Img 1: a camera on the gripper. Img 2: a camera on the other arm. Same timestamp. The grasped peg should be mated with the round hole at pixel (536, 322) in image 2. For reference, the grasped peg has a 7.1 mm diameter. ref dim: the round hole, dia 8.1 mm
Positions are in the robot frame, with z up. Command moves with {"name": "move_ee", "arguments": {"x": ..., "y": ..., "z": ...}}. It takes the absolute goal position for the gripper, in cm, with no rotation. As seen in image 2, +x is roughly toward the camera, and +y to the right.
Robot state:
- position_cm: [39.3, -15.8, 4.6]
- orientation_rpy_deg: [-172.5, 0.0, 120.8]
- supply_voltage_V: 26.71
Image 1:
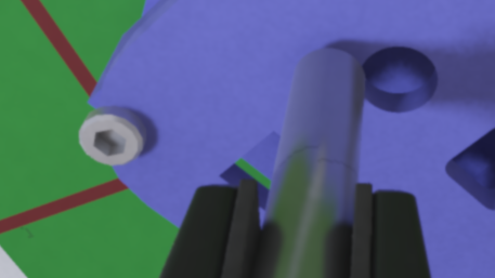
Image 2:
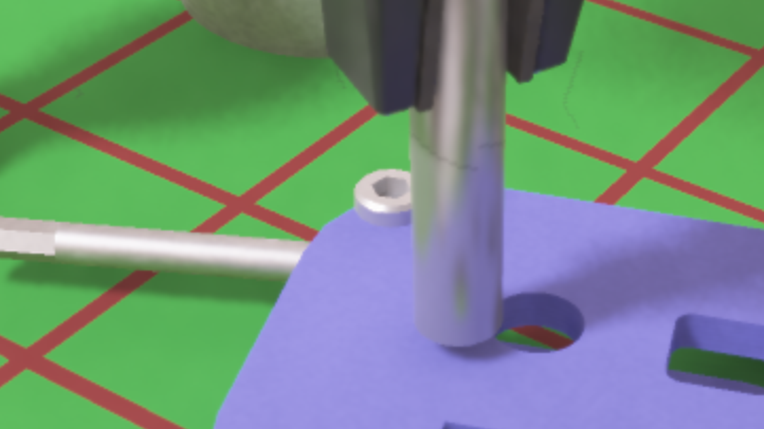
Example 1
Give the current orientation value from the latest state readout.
[-172.5, 0.0, 120.8]

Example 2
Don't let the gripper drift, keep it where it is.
{"name": "move_ee", "arguments": {"x": 39.3, "y": -15.8, "z": 4.6}}
